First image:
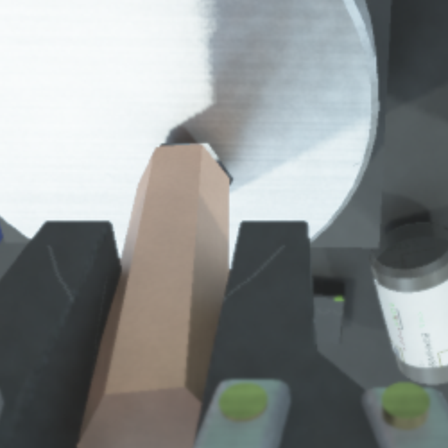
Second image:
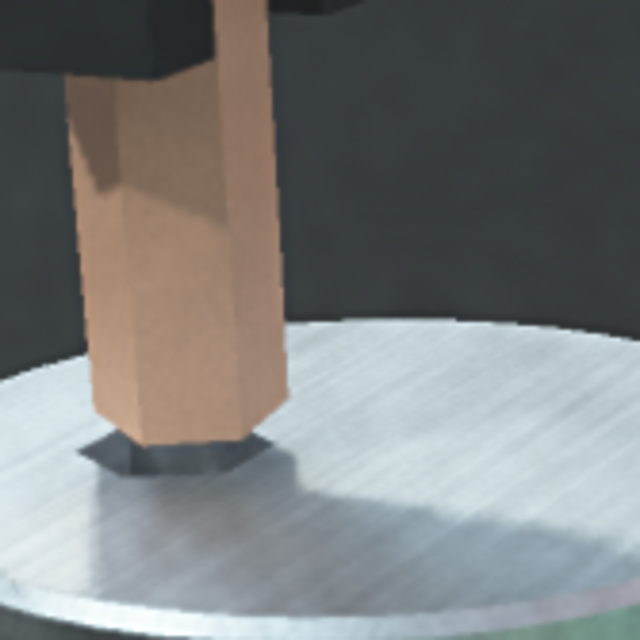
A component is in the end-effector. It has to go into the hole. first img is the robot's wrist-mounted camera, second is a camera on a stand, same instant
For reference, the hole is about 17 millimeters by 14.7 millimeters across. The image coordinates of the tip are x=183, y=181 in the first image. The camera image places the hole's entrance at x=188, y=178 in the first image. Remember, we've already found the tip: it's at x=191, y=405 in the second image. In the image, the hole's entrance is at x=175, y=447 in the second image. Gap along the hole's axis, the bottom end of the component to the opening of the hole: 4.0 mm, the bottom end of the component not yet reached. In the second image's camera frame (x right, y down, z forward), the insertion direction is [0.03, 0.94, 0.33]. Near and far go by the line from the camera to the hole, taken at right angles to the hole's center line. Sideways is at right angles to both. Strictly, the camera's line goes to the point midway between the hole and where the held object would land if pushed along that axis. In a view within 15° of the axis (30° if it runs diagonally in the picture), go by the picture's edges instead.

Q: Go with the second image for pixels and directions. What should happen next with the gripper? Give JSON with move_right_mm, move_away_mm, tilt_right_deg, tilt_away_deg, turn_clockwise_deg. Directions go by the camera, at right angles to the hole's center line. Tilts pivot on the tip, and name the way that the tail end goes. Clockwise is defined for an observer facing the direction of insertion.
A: {"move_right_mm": -1.5, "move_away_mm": 0.9, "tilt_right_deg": 1, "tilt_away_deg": 8, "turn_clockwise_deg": 1}
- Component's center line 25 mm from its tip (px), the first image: x=175, y=253
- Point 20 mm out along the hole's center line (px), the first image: x=167, y=239
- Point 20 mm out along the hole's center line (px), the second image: x=163, y=216
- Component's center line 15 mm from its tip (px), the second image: x=179, y=239
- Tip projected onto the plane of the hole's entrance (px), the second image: x=193, y=450
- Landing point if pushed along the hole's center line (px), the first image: x=187, y=170
